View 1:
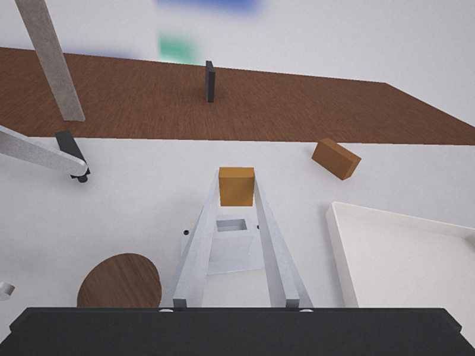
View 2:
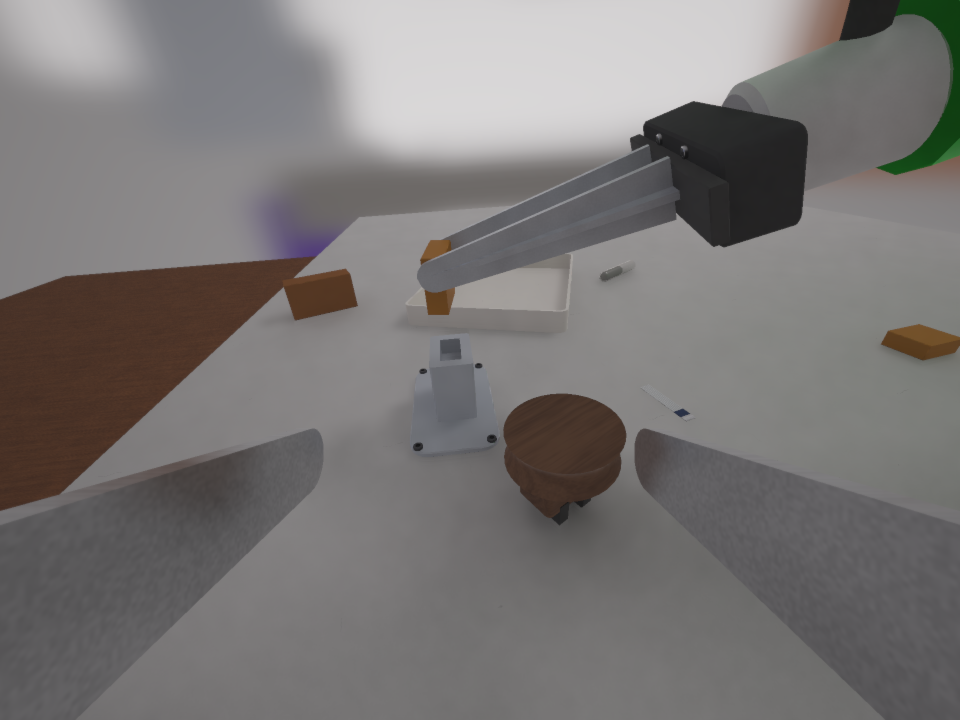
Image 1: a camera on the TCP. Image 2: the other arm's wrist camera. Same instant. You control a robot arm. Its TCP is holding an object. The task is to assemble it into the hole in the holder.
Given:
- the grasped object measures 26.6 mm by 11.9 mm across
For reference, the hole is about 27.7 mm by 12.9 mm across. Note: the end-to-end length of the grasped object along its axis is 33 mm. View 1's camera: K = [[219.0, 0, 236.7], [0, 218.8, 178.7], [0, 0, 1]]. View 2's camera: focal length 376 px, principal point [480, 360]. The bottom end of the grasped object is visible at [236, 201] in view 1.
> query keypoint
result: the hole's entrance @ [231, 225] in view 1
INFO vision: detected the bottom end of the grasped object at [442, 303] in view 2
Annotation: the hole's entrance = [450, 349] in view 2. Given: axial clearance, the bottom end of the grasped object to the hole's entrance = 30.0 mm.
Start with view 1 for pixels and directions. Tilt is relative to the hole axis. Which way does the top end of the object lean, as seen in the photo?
Left
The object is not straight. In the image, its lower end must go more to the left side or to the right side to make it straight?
left
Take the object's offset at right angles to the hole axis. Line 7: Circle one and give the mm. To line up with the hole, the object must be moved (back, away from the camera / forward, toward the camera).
Forward, toward the camera, 2.1 mm
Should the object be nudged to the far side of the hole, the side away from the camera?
No
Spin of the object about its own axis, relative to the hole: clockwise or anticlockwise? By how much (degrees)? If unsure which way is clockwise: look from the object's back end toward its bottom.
10 degrees clockwise
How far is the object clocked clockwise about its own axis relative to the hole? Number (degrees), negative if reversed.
+10
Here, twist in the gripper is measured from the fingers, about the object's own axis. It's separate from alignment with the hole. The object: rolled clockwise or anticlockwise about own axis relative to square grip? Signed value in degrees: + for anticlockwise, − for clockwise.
0
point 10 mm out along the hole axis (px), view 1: [232, 218]
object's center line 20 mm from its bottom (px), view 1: [236, 184]
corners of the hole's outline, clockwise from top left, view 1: [216, 220], [244, 218], [247, 229], [217, 232]
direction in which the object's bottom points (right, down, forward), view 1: [0.00, 0.74, 0.67]
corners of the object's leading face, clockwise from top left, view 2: [436, 293], [454, 293], [448, 315], [429, 314]
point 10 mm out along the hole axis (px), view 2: [448, 334]
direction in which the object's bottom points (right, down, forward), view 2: [0.04, 0.79, 0.61]
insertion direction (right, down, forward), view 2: [0.06, 0.86, 0.51]
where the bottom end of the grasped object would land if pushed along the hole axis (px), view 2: [447, 348]
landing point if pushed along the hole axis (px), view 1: [232, 223]
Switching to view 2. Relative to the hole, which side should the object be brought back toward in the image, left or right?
Right
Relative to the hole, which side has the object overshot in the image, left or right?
Left
